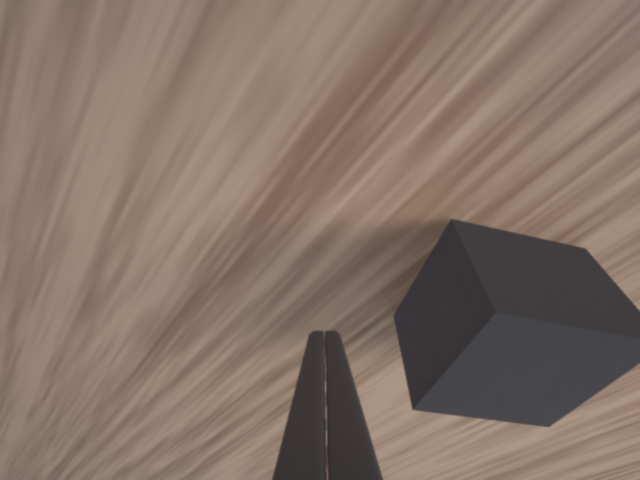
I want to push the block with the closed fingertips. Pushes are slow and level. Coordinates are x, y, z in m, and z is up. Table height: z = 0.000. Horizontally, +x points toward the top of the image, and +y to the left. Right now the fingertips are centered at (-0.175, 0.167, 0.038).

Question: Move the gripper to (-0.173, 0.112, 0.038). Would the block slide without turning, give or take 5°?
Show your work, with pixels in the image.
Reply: The push goes from (324, 333) to (498, 328).
In the image, it goes mostly right.
The center of mass is at (501, 326). Projected to the push's height, it's at (519, 364).
The push's line passes above the center of mass.
Pushing right, above the center of mass, turns it clockwise.
Answer: No

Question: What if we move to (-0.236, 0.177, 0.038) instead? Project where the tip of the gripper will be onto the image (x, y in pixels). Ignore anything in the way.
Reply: (299, 422)

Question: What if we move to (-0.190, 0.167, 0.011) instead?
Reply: (323, 298)

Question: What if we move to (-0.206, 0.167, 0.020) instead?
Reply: (323, 342)
